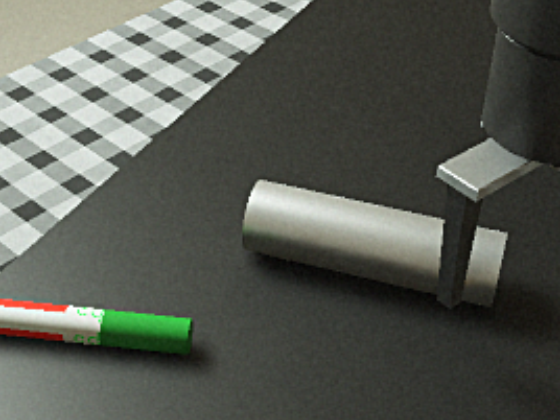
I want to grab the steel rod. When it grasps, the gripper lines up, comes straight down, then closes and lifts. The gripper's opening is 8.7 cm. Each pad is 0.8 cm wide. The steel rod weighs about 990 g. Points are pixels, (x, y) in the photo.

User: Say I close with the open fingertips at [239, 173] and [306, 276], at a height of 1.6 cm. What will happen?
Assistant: It slips out as the fingers close.
